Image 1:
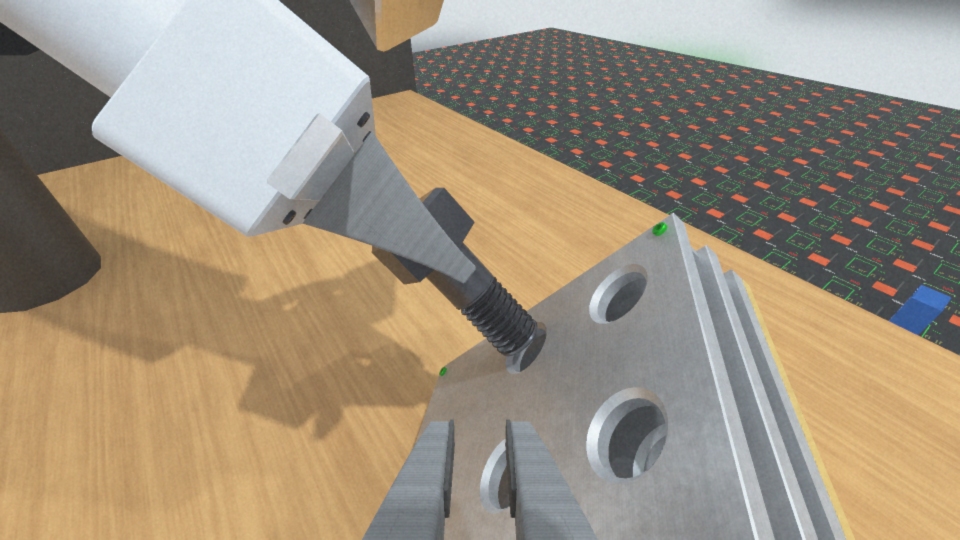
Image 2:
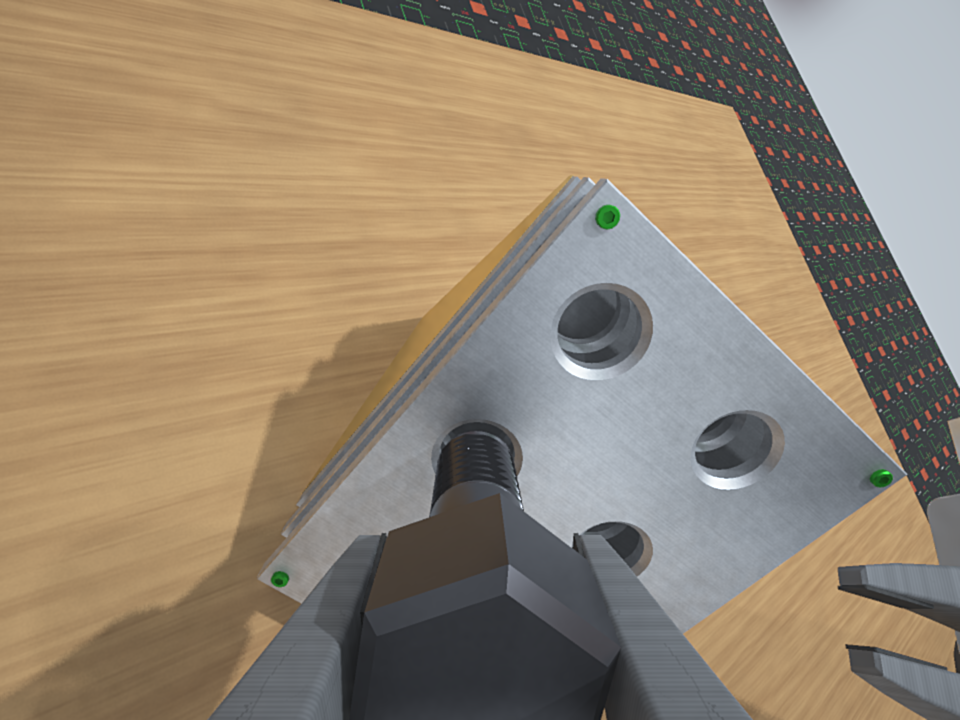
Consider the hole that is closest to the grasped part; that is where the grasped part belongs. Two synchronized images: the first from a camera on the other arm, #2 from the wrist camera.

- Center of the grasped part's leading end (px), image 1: (519, 338)
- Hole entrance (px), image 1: (525, 347)
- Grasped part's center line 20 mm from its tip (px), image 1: (488, 305)
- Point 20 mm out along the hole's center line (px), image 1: (488, 320)
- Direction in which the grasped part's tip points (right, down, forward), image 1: [0.65, 0.70, 0.29]
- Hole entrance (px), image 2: (477, 459)
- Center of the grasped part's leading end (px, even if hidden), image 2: (475, 464)
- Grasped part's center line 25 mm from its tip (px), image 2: (477, 516)
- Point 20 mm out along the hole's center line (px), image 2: (476, 509)
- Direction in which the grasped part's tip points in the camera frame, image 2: [-0.02, -0.21, 0.98]
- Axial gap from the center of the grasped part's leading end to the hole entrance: 4 mm
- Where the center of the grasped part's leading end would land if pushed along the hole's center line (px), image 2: (475, 455)
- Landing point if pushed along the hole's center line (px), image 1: (527, 344)
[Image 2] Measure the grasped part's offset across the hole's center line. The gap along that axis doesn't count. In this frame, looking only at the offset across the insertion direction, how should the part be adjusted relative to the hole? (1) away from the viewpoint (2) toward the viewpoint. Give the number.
1
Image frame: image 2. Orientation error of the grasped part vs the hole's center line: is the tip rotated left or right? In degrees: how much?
1 degree left
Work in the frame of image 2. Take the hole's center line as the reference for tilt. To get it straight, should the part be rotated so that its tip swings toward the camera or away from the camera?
Toward the camera
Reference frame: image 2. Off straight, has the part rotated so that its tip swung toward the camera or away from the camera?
Away from the camera
